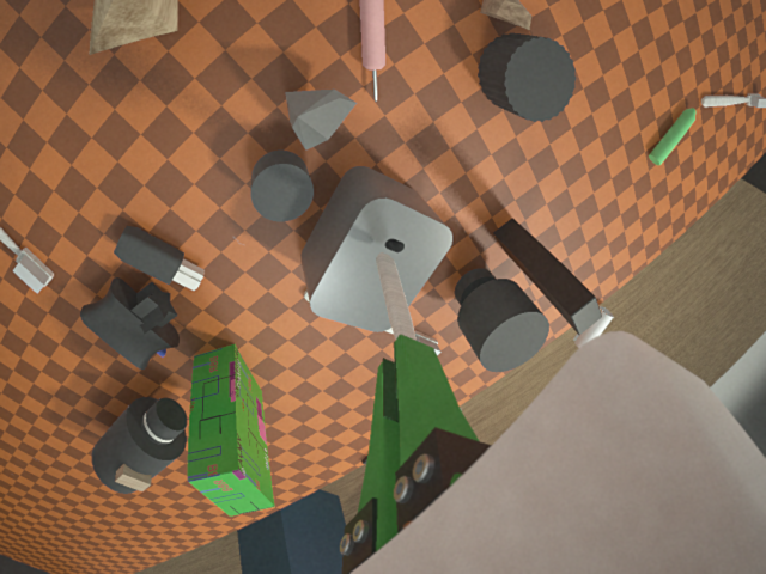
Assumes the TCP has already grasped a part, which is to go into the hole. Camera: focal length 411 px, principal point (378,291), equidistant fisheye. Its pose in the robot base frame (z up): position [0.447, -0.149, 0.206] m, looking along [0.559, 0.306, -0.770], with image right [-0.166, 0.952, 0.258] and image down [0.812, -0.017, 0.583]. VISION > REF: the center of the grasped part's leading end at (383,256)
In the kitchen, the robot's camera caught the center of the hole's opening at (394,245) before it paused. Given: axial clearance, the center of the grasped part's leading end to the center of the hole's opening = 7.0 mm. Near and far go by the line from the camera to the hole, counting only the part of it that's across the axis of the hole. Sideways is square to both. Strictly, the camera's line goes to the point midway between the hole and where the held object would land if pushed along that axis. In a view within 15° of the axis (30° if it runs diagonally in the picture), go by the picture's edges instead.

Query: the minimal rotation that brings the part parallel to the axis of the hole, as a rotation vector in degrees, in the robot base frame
[-7, -3, 0]

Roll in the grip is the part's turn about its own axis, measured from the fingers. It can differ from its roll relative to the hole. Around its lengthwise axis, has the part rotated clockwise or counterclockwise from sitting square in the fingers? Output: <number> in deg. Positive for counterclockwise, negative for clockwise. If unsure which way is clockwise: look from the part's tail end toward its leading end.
-1

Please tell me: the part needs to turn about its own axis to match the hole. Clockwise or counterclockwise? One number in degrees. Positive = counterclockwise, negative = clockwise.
-2

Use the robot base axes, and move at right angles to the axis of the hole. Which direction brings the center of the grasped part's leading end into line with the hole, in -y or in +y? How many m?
+y, 0.0072 m

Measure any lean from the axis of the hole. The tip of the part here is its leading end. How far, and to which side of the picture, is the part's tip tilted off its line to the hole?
7° to the right

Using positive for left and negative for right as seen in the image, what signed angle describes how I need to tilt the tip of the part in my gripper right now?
7°

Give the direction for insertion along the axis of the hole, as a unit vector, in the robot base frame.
[0.00, 0.00, -1.00]

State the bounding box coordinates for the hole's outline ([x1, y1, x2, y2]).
[384, 238, 404, 252]

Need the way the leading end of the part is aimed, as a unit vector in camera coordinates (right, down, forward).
[-0.14, -0.63, 0.77]

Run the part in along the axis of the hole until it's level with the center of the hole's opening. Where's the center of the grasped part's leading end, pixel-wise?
(379,248)
